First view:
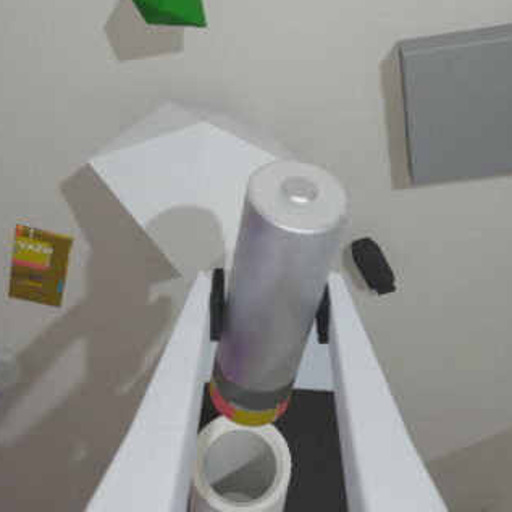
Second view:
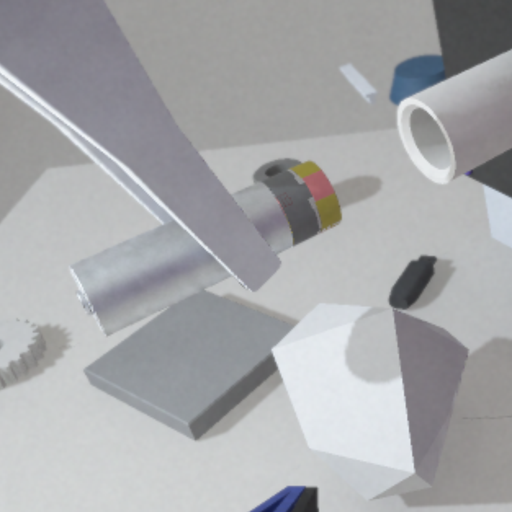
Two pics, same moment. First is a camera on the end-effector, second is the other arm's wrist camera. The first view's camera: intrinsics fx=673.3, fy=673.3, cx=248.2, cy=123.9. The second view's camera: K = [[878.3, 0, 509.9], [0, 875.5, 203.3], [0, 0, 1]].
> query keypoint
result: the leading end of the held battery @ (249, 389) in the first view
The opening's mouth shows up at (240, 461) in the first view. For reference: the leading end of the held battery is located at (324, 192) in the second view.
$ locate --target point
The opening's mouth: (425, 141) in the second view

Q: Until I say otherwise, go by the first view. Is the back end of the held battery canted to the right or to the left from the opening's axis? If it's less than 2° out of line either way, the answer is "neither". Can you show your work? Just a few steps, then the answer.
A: Tip at (249, 389)
50 mm back along its center line: (281, 260)
If it were straight, that would be at (263, 259)
The difference has a component of 18.4 px to the right
At about 4.63 px/mm, that's 18.4 / 4.63 = 4.0 mm
Its back end leans asin(4.0 / 50) = 5° that way, so its tip points to the left
Answer: Right

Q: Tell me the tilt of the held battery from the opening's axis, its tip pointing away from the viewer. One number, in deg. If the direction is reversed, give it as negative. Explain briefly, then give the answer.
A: If it were straight, the held battery would be seen about 32° from end-on
It's seen about 33° from end-on
Its back end leans 33 - 32 = 1° away from the viewer, so its tip points toward the viewer
Answer: -1

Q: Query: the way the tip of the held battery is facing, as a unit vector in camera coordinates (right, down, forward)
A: [-0.14, 0.79, 0.59]

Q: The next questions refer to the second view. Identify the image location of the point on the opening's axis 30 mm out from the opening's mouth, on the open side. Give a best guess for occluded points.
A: (346, 181)

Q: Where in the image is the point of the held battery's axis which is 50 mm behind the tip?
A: (161, 267)

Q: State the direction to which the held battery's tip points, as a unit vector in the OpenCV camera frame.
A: [0.79, -0.41, 0.45]

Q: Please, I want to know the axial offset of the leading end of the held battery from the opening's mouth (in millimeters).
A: 37.9 mm

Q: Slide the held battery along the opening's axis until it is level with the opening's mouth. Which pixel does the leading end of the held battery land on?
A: (425, 141)

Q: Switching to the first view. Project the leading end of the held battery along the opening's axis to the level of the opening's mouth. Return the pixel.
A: (241, 460)
